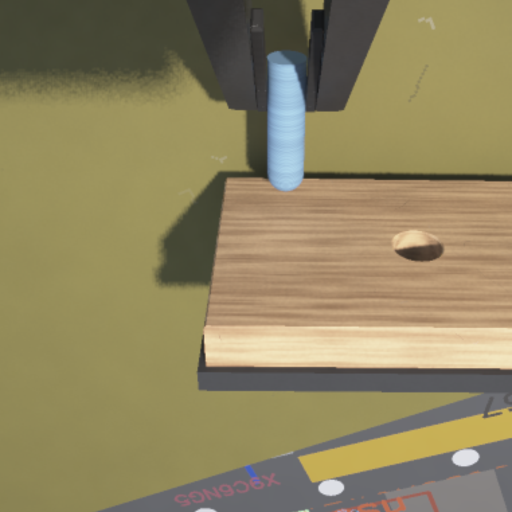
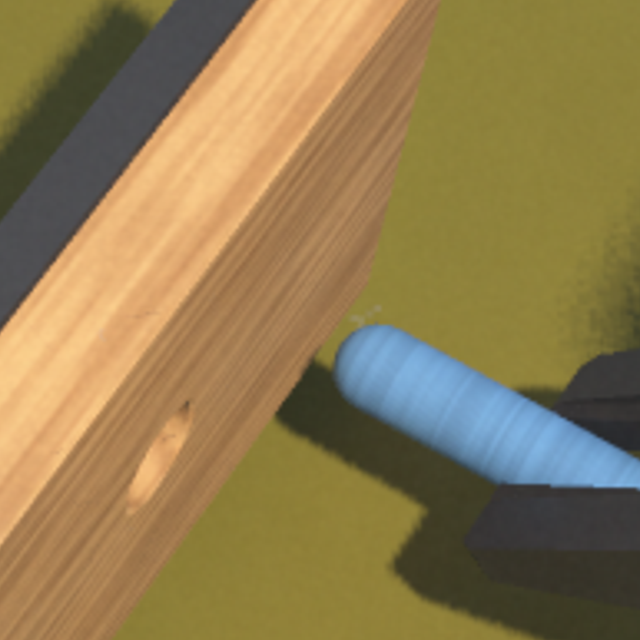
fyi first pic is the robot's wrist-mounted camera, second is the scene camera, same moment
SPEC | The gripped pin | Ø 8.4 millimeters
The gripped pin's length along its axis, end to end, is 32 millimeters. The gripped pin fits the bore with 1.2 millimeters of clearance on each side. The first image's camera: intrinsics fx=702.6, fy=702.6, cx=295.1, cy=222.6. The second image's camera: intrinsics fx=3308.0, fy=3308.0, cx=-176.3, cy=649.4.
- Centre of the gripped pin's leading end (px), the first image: (285, 188)
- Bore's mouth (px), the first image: (417, 245)
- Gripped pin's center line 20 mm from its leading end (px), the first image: (286, 111)
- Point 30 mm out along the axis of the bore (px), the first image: (435, 121)
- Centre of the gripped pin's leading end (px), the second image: (339, 347)
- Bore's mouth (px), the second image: (160, 457)
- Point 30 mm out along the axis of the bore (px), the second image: (462, 629)
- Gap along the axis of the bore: 0.0037 m
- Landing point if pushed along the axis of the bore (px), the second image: (306, 329)
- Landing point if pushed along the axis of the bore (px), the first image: (285, 201)
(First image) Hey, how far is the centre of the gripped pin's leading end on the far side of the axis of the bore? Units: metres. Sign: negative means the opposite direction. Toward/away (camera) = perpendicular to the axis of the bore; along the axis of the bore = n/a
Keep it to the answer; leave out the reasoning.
0.0140
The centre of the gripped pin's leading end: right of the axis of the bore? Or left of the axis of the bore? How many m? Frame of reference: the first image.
0.0309 m left
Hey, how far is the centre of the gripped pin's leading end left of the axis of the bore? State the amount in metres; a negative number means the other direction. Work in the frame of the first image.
0.0309
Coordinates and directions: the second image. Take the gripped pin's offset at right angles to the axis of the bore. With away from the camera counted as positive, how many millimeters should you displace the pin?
-29.7 mm
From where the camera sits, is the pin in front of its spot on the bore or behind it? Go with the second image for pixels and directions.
behind
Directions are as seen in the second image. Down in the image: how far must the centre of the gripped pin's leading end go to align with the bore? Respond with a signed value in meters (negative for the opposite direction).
0.0165
